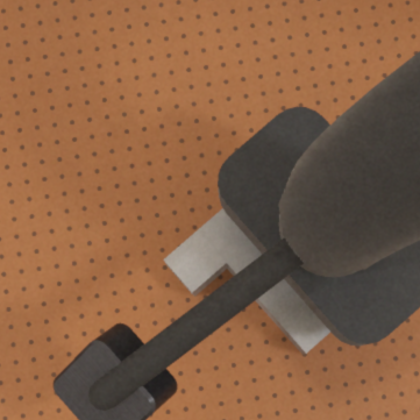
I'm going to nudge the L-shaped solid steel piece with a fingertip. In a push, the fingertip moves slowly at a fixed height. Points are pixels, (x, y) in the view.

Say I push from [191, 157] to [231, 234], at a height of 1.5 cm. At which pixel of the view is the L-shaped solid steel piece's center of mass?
[251, 276]

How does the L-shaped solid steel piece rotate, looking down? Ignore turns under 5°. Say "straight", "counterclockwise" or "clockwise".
straight
